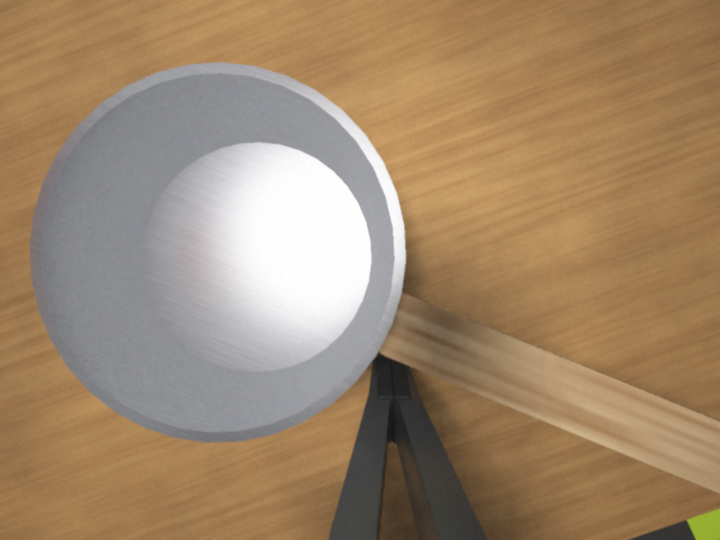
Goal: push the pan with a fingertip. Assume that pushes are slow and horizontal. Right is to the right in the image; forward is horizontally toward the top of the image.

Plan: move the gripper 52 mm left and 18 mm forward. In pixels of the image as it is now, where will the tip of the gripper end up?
(273, 337)

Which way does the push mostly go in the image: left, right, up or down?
left

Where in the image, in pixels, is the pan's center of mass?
(273, 267)

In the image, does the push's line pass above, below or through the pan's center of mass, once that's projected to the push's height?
Below it

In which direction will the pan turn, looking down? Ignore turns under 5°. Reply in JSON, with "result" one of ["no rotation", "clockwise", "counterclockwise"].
{"result": "clockwise"}
